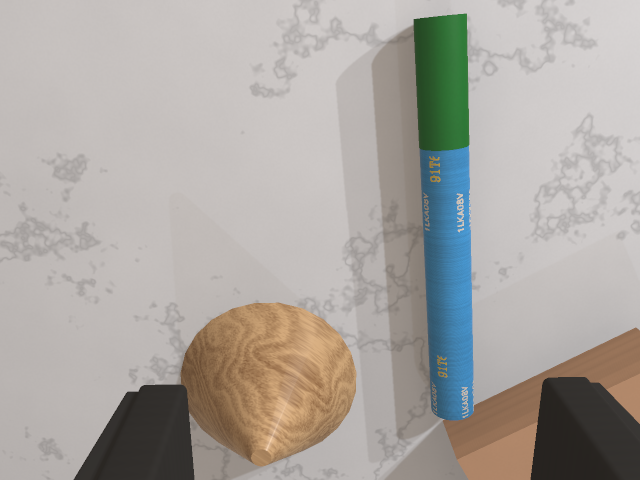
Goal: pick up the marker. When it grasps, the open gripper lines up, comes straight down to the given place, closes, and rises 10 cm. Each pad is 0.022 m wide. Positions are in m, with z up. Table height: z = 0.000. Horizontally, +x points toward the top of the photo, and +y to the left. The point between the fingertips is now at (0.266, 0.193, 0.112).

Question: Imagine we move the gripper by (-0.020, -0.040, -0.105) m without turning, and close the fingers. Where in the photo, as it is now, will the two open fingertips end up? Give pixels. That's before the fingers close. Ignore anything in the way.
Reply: (359, 304) and (531, 301)

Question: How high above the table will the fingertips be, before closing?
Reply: 0.007 m

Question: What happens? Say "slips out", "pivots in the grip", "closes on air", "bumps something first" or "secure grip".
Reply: secure grip

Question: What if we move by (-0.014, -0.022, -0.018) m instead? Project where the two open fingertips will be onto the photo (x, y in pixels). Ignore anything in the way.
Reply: (315, 446) and (598, 440)

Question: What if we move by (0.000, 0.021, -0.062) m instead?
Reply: (155, 303) and (378, 299)

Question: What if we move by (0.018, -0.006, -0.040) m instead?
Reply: (244, 271) and (507, 268)

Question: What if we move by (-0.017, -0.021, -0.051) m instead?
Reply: (307, 375) and (534, 371)

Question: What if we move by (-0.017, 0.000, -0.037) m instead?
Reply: (224, 406) and (474, 401)

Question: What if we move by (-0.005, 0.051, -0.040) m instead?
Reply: (11, 361) and (266, 357)

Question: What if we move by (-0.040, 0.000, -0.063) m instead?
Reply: (238, 424) and (444, 420)

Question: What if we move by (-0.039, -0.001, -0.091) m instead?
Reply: (250, 372) and (429, 369)
